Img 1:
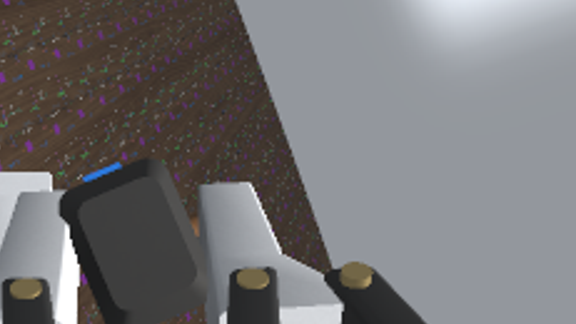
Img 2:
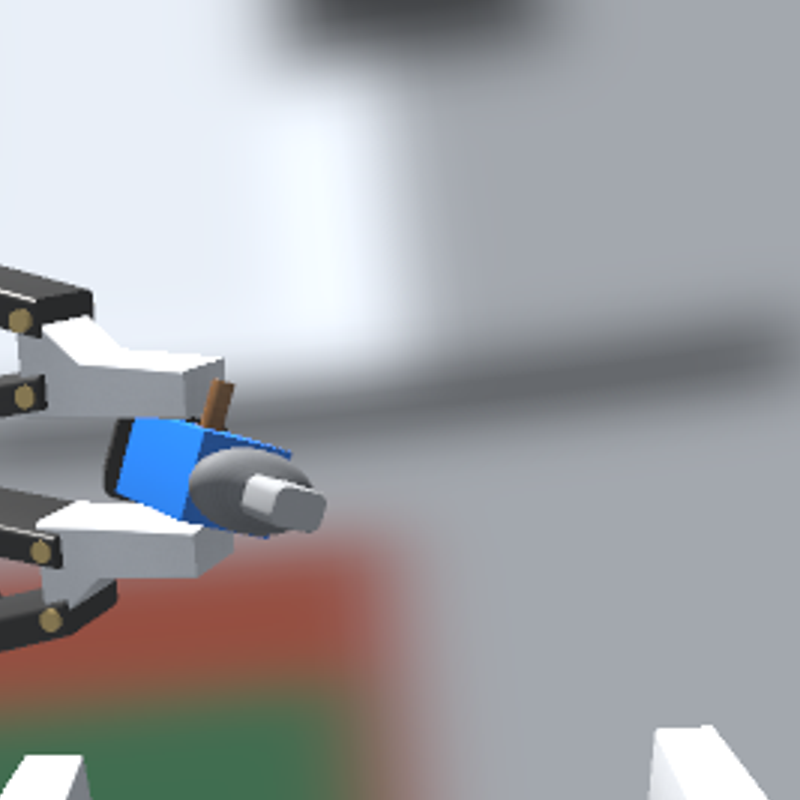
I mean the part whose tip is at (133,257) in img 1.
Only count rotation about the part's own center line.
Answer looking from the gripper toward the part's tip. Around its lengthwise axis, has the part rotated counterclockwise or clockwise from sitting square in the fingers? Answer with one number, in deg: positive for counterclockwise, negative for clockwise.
21

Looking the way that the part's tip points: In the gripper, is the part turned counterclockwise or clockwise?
counterclockwise

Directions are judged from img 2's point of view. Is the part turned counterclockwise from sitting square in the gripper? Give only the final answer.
no

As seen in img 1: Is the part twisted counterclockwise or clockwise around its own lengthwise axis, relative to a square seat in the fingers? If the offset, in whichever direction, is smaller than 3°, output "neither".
counterclockwise
